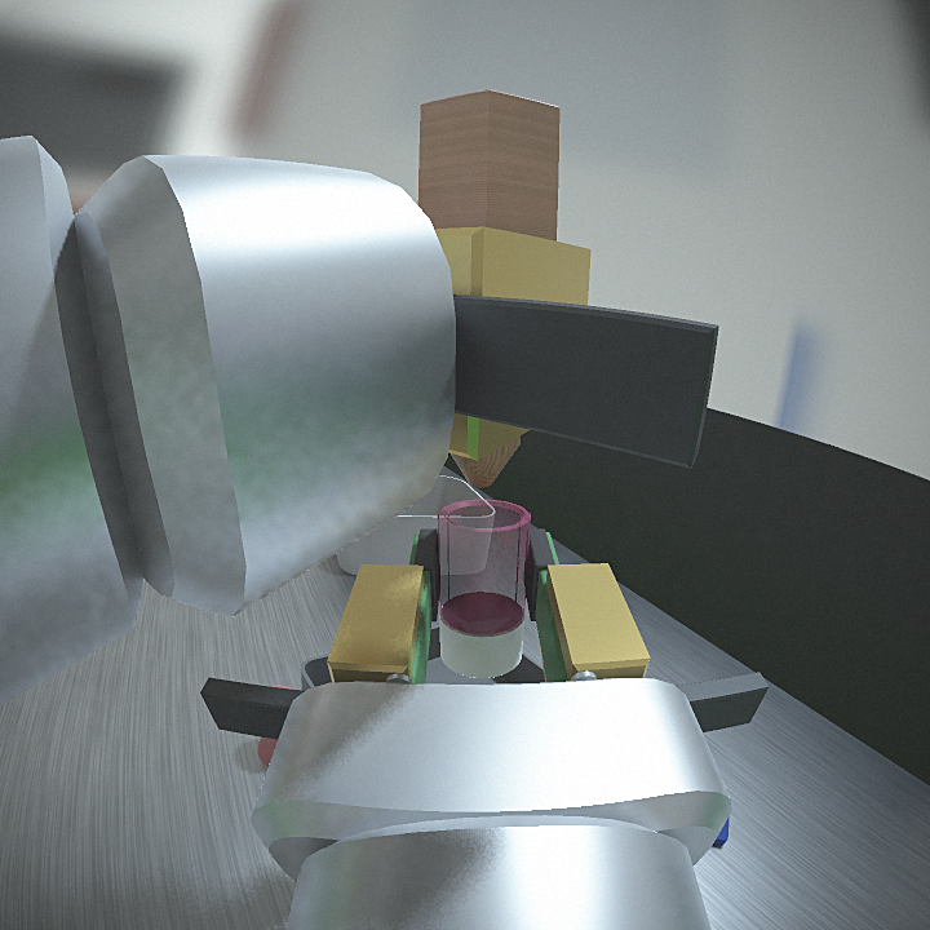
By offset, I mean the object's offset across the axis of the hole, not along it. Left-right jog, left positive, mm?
-1.2 mm

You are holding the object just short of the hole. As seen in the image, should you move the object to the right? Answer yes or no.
Yes

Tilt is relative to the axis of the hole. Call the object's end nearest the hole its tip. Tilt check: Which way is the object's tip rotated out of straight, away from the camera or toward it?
The tip is rotated 9.4° away from the camera.

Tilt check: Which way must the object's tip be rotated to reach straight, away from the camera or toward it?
The tip must be rotated 9.4° toward the camera.
